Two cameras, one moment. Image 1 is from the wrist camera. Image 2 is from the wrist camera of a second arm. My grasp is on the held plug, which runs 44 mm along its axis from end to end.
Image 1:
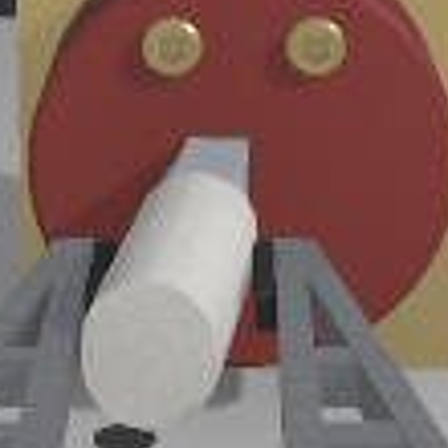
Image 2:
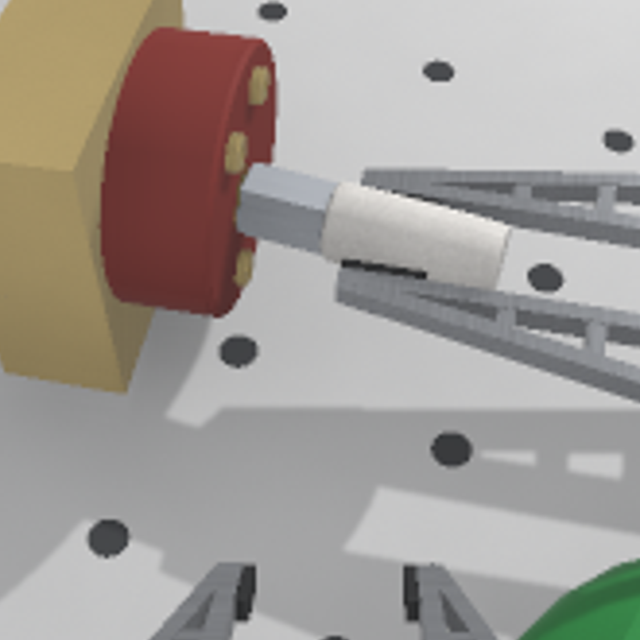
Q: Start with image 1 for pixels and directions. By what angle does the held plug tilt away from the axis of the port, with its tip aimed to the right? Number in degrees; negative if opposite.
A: 7.8
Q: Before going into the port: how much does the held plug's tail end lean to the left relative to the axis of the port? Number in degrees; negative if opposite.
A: 7.8
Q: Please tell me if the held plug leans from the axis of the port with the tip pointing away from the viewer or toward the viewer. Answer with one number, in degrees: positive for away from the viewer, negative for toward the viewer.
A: 0.2
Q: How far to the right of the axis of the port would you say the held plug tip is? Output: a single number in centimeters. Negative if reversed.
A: 0.0
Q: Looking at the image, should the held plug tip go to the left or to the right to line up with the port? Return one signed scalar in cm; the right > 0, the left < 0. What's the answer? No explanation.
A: 0.0
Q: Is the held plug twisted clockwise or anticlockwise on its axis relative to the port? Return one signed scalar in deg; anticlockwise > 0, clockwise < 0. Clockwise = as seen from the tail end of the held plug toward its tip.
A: 0.0
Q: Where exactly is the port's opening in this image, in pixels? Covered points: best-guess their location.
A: (219, 185)
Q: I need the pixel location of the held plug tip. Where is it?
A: (219, 187)
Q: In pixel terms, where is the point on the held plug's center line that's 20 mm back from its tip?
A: (191, 254)
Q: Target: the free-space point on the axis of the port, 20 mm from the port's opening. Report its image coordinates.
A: (218, 252)
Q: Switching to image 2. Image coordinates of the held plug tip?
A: (248, 198)
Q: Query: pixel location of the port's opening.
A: (243, 197)
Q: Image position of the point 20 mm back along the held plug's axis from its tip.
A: (360, 227)
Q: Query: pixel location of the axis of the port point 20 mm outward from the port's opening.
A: (359, 214)
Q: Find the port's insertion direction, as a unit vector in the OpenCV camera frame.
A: [-0.98, -0.16, 0.07]
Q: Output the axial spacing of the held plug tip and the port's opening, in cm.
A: 0.1
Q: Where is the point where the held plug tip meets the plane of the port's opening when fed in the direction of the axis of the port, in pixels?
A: (243, 197)
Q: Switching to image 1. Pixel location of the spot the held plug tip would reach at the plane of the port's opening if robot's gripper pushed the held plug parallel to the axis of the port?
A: (219, 185)
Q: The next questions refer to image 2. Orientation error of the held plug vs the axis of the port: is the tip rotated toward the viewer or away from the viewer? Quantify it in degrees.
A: 5.3 degrees away
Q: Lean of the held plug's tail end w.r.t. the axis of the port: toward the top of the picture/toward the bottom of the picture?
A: Down
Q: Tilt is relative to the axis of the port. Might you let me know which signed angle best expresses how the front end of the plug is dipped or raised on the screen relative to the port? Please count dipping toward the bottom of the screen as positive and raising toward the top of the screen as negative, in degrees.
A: -5.8°
